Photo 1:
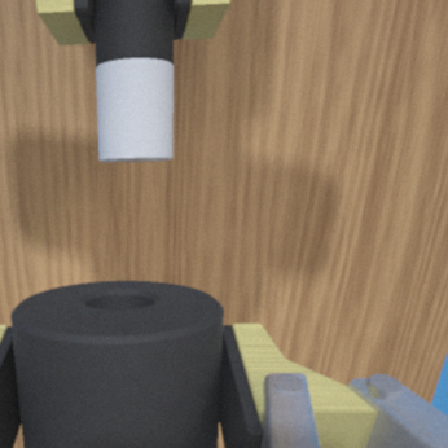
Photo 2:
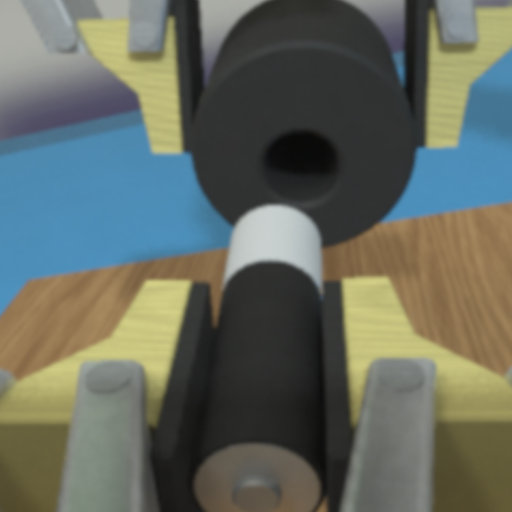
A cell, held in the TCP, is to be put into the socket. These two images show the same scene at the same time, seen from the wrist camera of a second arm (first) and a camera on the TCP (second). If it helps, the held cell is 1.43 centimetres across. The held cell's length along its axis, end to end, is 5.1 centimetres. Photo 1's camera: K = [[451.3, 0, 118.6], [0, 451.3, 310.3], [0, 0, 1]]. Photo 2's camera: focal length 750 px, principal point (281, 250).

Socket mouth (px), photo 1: (120, 298)
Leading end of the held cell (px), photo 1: (135, 161)
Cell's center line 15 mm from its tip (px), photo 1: (134, 75)
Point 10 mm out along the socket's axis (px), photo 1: (118, 251)
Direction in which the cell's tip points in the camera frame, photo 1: [0.03, 0.96, 0.28]
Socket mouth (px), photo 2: (301, 169)
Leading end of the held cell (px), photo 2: (276, 244)
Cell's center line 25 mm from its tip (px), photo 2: (268, 340)
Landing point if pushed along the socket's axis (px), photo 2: (281, 171)
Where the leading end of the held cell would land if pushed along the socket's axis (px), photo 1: (137, 298)

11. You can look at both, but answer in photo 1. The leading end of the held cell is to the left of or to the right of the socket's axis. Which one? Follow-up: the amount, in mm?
Right, 3.7 mm

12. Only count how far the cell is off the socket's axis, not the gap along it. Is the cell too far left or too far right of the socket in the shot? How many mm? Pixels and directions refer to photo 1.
Right, 3.7 mm
